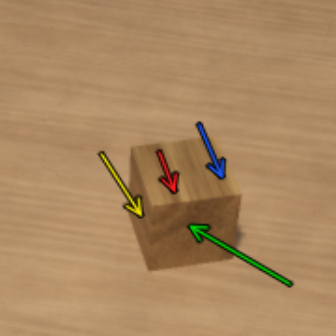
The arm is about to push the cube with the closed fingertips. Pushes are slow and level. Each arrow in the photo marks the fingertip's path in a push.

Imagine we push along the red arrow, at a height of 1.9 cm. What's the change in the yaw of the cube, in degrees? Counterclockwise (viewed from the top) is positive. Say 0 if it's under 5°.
0

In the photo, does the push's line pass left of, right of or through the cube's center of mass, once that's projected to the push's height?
Through it

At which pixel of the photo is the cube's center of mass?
[182, 203]

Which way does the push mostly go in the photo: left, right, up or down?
down

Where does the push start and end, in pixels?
From [159, 151] to [174, 190]
